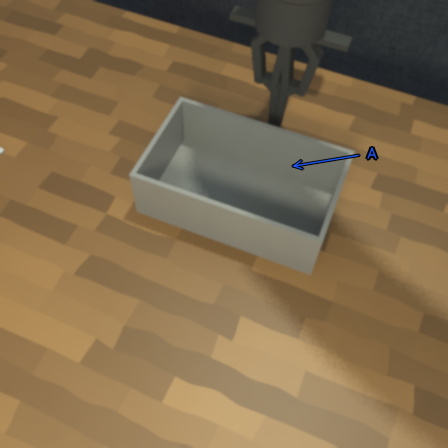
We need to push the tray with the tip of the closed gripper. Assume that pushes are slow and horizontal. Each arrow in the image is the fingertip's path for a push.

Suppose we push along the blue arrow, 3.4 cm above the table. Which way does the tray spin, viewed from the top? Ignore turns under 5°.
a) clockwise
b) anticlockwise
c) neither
a
